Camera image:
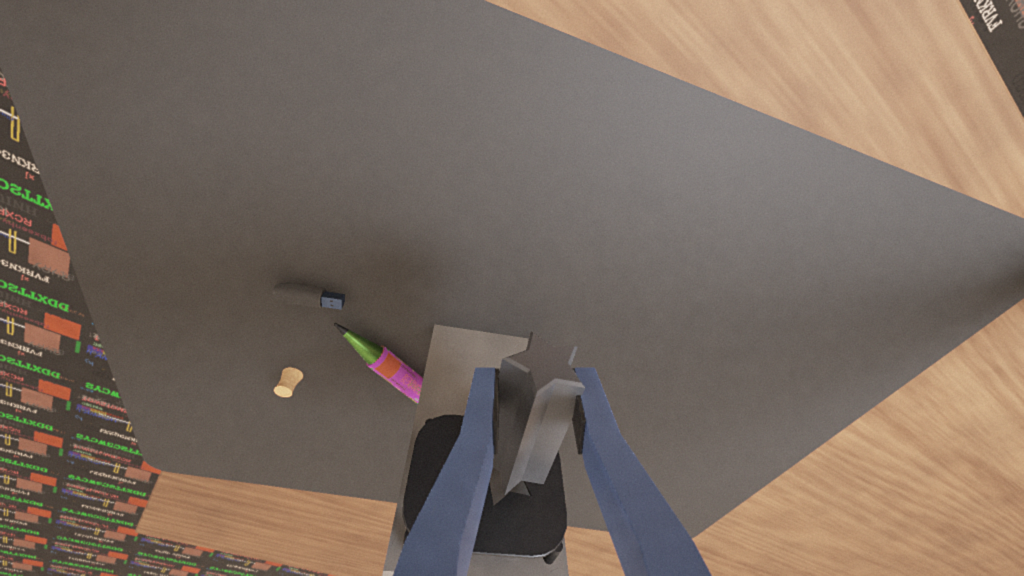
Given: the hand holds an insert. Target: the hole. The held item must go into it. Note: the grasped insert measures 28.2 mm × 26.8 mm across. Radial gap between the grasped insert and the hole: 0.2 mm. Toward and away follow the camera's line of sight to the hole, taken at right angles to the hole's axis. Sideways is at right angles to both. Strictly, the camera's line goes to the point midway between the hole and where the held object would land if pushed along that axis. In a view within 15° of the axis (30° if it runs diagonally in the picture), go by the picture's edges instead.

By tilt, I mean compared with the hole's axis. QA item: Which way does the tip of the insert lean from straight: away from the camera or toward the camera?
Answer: The tip leans 4° away from the camera.
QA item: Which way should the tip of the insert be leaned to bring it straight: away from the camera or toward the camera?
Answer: The tip should be leaned 4° toward the camera.
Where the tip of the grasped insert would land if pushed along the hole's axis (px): (508, 477)
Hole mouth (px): (504, 473)
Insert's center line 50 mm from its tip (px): (536, 394)
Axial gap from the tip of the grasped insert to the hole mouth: 12.7 mm
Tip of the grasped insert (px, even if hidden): (514, 463)
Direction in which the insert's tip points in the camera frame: [-0.15, 0.78, 0.61]
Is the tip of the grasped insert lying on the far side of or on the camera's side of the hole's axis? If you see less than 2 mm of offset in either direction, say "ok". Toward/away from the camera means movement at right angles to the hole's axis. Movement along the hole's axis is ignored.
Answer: ok
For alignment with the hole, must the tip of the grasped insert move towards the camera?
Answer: No
